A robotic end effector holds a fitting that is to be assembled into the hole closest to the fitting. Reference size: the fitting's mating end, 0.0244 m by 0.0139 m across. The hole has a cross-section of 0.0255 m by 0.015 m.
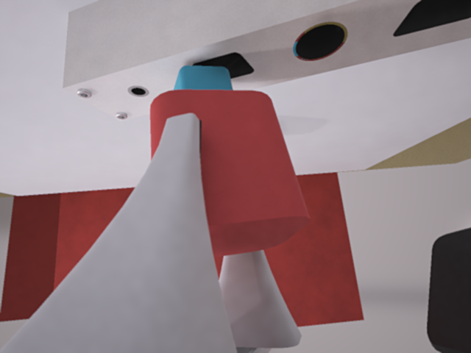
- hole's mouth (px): [220, 69]
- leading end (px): [203, 80]
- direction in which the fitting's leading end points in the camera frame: [-0.17, -0.87, 0.45]
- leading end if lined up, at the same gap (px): [220, 76]
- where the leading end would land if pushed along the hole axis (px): [202, 73]
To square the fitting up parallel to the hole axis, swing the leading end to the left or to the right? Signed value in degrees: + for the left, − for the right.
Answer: -5
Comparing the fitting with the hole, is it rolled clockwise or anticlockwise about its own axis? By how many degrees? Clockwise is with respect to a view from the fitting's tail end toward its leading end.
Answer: 29 degrees clockwise
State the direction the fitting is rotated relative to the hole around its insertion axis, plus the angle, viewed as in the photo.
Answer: clockwise, 29°
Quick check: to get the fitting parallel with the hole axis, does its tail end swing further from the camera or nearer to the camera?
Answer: further
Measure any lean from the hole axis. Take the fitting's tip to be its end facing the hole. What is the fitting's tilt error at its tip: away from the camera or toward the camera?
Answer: The tip is off by 14° away from the camera.
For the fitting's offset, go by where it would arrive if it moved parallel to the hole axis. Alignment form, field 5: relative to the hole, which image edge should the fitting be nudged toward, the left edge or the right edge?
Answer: Right edge
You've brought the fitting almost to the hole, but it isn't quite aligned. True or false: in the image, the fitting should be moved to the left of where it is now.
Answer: False
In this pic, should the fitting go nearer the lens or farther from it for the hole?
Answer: Nearer
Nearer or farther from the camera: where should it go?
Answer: nearer
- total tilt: 15 degrees
